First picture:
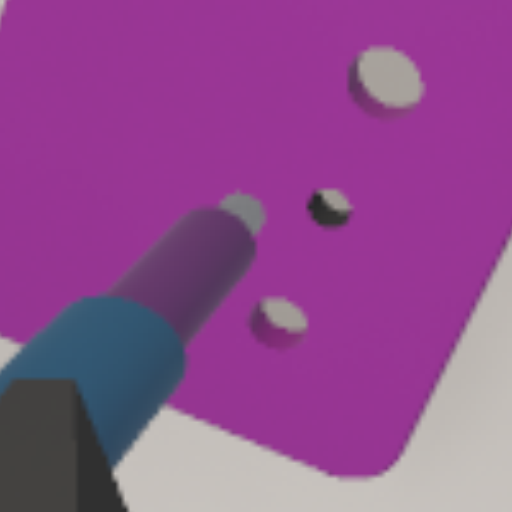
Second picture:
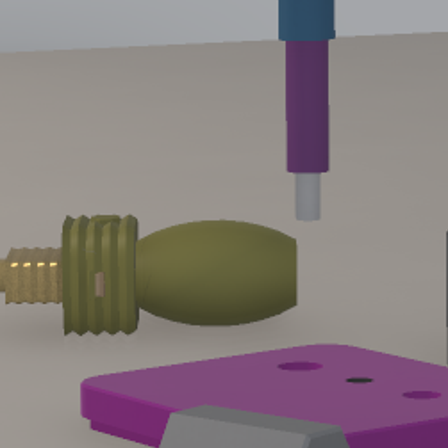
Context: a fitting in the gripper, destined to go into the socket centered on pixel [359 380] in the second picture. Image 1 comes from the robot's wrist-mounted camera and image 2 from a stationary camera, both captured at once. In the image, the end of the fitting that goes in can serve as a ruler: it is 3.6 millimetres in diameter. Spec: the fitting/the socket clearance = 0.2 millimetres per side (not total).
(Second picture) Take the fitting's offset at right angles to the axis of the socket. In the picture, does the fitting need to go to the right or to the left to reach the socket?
It needs to go to the right.
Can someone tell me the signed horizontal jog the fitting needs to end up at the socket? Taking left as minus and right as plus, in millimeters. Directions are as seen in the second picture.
+7.1 mm
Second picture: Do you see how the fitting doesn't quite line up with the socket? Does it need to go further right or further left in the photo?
It needs to go further right.
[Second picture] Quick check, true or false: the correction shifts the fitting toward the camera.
True
